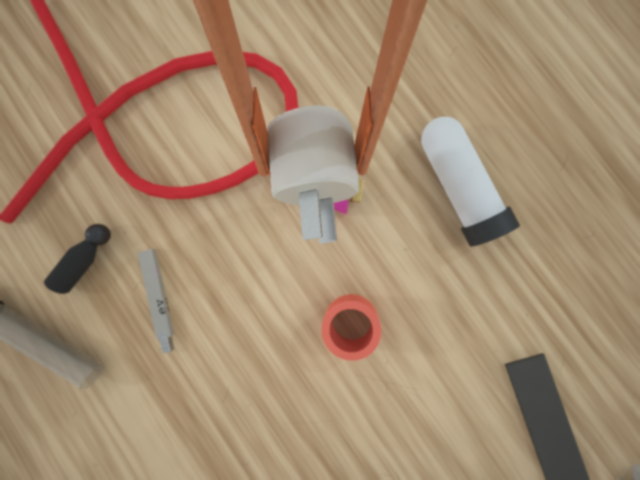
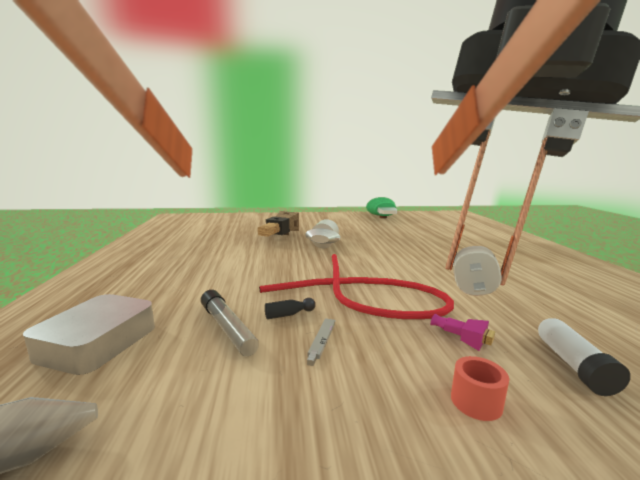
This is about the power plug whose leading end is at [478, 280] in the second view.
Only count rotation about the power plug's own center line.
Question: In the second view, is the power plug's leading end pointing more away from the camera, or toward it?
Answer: toward

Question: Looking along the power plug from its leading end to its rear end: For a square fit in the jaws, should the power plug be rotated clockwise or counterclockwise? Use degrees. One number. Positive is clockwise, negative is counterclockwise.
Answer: +25

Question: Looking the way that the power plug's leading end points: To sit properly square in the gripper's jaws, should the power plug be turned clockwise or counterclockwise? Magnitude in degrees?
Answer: 25° counterclockwise

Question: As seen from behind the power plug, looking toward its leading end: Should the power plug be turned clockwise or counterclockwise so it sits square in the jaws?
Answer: counterclockwise
